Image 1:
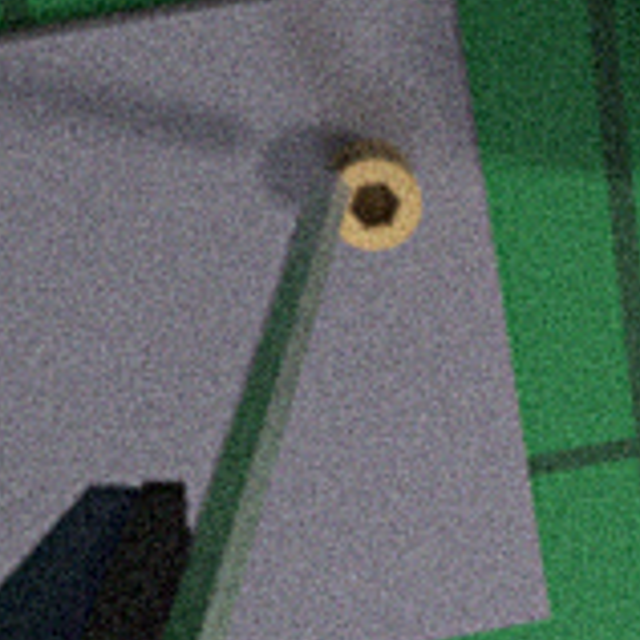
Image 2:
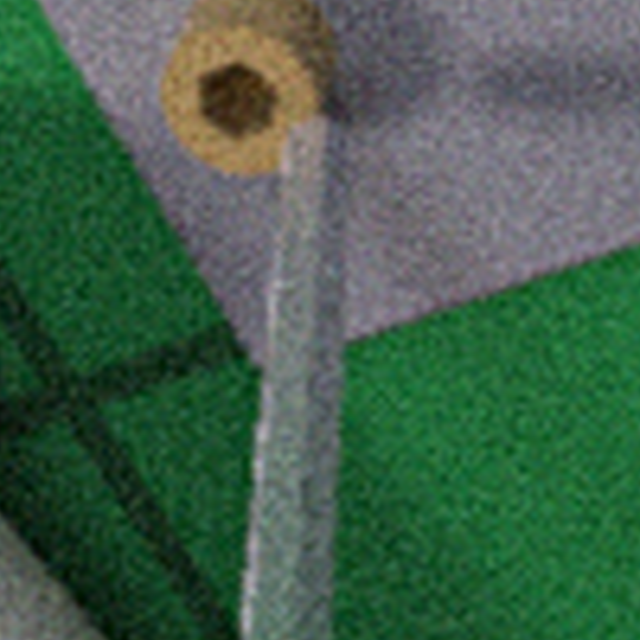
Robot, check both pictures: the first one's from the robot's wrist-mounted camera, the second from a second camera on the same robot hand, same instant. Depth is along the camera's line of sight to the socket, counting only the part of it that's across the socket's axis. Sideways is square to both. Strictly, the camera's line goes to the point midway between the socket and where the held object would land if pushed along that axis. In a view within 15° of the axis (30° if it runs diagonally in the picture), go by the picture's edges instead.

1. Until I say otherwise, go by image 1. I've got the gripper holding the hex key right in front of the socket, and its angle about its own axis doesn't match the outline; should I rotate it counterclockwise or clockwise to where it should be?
Rotate it 9° counterclockwise.
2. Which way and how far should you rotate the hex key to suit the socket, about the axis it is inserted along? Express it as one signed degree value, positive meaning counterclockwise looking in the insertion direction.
+9°
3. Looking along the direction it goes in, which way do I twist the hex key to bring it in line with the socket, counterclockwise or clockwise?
Twist it 9° counterclockwise.
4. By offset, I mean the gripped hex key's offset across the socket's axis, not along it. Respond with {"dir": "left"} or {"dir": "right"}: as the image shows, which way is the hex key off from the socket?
{"dir": "left"}
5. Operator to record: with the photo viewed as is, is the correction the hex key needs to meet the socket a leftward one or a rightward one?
Rightward
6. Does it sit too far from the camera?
No.
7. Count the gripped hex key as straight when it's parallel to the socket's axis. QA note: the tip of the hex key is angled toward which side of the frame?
Right
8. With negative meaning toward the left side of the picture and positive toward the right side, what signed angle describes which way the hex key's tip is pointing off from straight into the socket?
+10°
